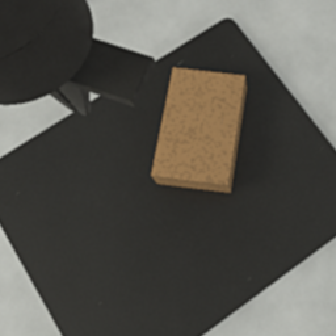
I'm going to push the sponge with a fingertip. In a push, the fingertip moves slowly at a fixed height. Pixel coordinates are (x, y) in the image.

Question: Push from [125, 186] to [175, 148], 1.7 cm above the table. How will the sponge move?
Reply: It slides, and turns counterclockwise by about 15° (seen from above).
